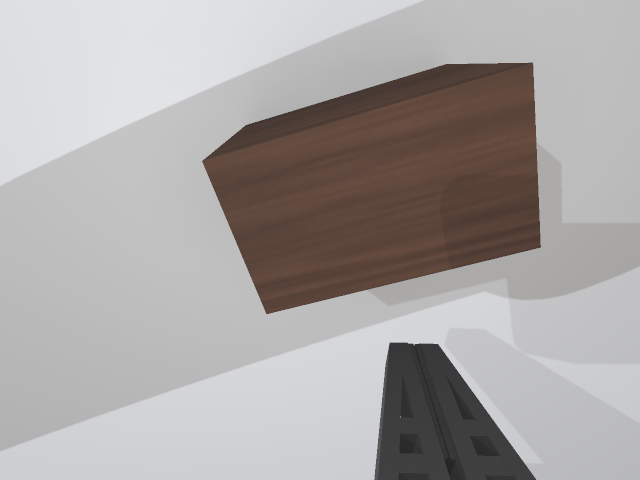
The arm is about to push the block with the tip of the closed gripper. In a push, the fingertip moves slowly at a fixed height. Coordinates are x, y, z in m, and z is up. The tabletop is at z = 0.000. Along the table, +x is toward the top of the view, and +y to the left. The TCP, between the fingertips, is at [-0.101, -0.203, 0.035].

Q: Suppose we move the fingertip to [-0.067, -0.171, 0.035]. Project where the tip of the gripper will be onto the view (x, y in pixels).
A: [275, 227]

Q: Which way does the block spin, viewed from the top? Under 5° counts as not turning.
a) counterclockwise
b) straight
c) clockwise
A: c

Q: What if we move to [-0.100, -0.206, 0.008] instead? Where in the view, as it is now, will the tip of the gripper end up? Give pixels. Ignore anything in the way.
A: [400, 290]

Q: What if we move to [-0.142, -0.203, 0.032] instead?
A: [395, 455]

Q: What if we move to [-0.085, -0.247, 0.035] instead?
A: [607, 298]

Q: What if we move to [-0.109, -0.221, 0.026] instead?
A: [465, 353]

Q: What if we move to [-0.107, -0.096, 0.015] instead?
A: [36, 324]
